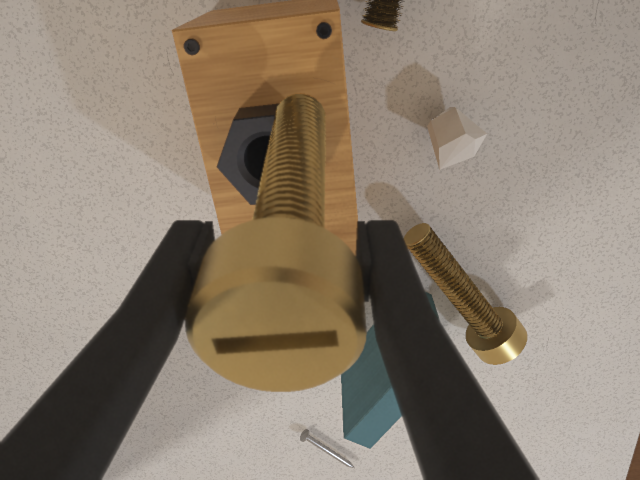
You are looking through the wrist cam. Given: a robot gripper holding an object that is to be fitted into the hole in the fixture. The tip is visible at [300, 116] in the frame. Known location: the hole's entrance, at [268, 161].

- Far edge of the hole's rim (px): [263, 184]
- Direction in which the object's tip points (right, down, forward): [0.02, -0.61, 0.79]
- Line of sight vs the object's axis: 24°
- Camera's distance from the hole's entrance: 16.6 cm
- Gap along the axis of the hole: 1.1 mm
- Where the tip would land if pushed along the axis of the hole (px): [300, 115]
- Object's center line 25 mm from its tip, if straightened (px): [296, 143]
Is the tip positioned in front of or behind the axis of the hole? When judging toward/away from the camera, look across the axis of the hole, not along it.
In front
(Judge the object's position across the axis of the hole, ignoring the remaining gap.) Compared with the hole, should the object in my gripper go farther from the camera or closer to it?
It should go farther from the camera.
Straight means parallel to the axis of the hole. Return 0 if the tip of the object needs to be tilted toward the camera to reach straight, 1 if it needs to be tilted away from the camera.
1
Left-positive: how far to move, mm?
7.0 mm
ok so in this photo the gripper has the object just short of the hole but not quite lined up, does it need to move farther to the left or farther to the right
farther to the left
